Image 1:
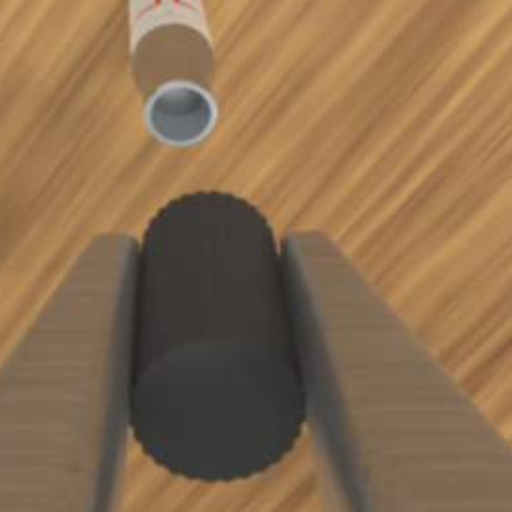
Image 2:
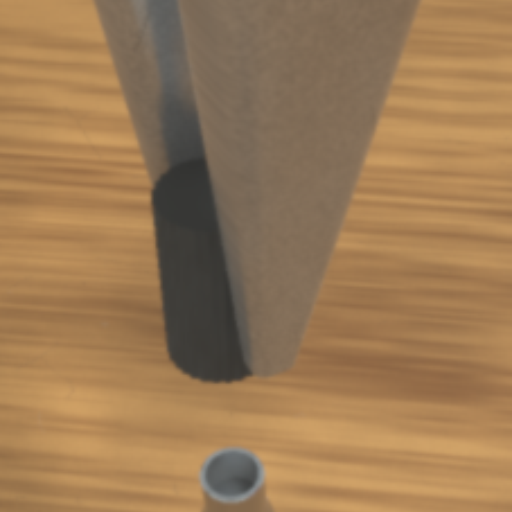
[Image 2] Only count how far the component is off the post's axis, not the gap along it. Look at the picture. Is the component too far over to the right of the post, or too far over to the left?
right
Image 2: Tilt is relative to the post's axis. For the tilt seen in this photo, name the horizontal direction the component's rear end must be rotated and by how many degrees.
Left, 3°
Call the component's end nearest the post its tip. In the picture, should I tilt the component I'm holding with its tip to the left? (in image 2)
No
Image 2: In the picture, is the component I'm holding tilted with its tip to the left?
Yes
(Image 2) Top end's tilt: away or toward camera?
away
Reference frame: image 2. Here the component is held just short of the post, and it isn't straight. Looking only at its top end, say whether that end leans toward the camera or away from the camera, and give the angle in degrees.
Away from the camera, 5°
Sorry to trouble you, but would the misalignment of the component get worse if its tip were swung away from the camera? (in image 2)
No
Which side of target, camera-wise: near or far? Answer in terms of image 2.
Near.
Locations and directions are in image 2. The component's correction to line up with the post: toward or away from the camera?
Away
